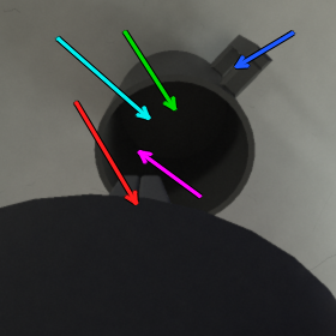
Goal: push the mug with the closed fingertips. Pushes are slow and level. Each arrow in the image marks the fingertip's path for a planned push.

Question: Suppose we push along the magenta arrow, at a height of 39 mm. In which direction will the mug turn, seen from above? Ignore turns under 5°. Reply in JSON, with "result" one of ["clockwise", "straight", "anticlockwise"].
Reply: {"result": "clockwise"}
